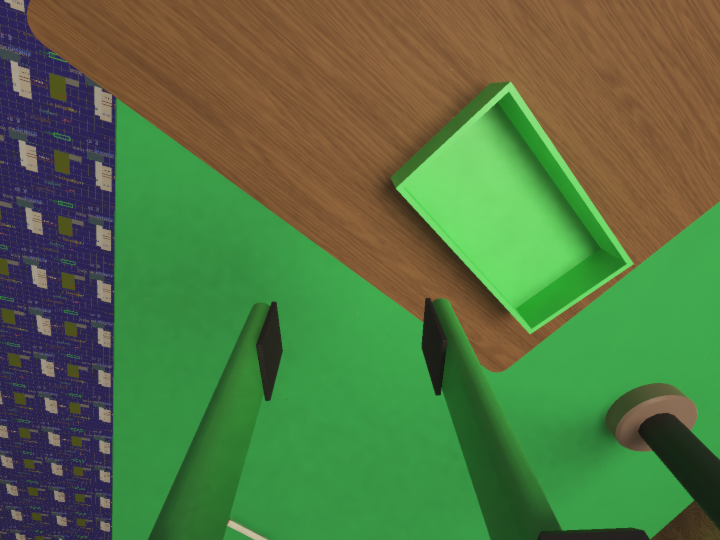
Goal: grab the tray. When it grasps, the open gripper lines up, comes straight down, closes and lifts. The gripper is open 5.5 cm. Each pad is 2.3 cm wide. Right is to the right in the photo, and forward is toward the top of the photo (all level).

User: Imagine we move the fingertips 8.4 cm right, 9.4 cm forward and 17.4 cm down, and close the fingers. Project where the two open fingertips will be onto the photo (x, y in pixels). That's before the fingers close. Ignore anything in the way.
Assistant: (426, 72) and (502, 72)

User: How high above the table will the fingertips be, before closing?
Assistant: 0.6 cm

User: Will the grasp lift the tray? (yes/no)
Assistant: no
